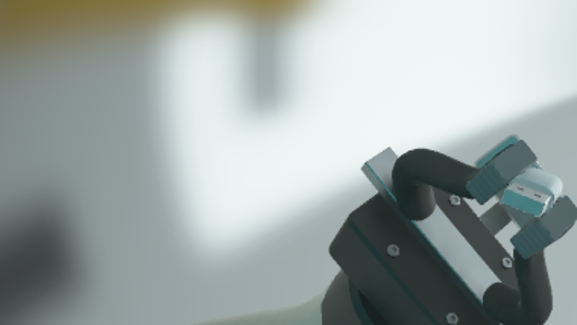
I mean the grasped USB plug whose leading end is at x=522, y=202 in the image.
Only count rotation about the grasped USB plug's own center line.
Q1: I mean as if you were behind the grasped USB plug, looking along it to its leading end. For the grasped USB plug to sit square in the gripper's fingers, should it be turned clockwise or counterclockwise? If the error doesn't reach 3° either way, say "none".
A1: Counterclockwise
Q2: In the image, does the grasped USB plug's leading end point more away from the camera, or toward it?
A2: Toward
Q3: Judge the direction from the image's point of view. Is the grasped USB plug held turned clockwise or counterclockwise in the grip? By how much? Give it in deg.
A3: Counterclockwise, 30°
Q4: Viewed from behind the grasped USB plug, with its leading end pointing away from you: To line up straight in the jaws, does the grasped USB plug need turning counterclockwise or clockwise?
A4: Counterclockwise
